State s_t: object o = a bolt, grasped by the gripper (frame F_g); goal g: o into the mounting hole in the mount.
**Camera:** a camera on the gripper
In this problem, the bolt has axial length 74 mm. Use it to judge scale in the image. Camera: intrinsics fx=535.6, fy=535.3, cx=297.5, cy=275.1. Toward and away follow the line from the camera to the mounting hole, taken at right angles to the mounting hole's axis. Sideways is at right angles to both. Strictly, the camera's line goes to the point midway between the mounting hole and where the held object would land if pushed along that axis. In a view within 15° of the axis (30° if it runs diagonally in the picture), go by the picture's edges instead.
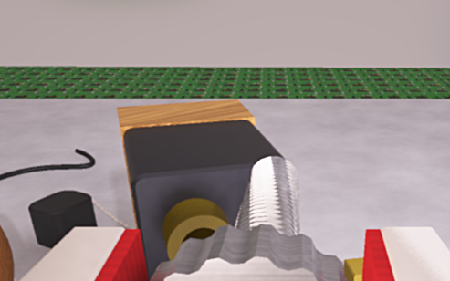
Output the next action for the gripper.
Tilt the bolt's tail end 15 deg to the right and 11 deg away from the viewer, pivoting on its tip. Move the bolt 24.8 mm to the left and 19.8 mm away from the viewer. Then slide it straight in.
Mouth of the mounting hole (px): x=202, y=247
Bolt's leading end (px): x=274, y=180
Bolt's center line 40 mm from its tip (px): x=265, y=248
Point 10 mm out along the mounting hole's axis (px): x=208, y=263
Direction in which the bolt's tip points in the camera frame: [0.00, -0.45, 0.89]
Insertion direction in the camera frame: [-0.31, -0.49, 0.81]
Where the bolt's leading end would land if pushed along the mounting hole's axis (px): x=250, y=149
